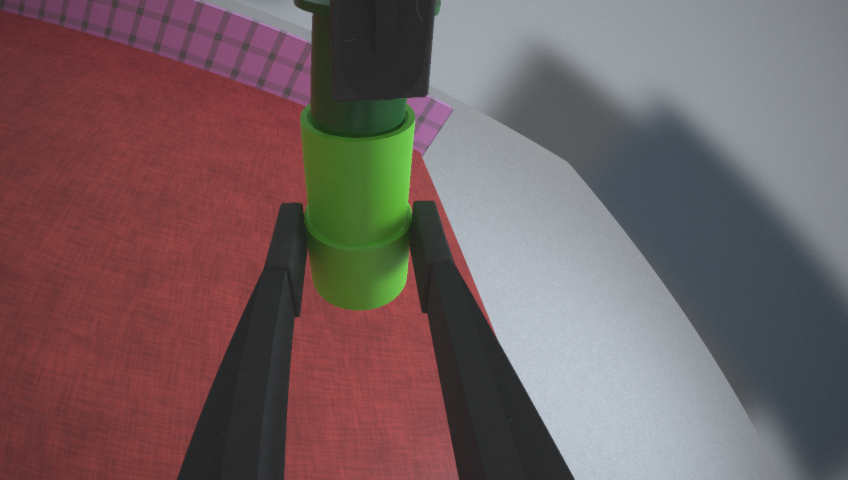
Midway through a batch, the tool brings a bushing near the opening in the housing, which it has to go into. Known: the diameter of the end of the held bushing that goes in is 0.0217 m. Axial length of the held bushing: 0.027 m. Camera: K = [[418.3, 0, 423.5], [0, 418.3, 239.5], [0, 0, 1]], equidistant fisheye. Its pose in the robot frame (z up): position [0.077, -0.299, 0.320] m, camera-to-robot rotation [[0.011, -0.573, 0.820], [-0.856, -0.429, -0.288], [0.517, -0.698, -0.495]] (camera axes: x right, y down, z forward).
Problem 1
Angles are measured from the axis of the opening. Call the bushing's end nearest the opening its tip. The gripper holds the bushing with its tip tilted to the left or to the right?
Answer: The tip is tilted to the left.
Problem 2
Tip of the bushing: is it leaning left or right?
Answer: Left.
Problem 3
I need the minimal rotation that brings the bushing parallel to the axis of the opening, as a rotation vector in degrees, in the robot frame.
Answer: [-3, 1, -1]
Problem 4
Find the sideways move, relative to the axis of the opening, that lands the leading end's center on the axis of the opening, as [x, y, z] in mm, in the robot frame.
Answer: [0.0, 0.0, 0.0]
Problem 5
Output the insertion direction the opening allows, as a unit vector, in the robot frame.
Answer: [0.13, -0.43, -0.89]
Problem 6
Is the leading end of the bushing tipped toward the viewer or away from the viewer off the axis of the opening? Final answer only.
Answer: Away
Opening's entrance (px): [357, 113]
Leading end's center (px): [357, 110]
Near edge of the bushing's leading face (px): [357, 134]
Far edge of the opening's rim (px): [357, 95]
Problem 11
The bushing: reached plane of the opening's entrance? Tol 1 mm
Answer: Yes
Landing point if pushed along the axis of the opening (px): [357, 113]
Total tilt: 3.8°
